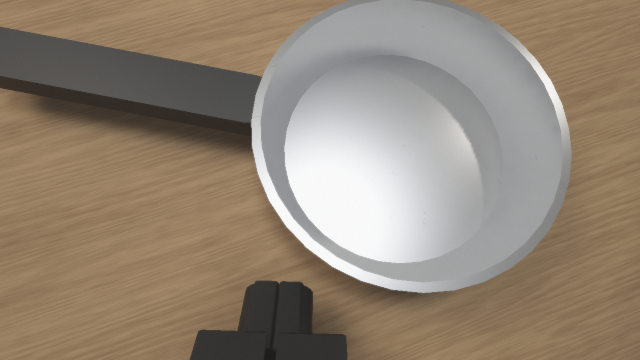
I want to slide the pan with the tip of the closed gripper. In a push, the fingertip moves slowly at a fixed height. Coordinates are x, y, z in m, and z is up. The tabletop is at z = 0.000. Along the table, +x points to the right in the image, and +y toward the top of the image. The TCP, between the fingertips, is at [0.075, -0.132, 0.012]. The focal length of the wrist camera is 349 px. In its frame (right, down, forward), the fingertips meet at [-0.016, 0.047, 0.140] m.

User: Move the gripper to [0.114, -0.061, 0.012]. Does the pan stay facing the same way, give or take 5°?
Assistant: Yes.
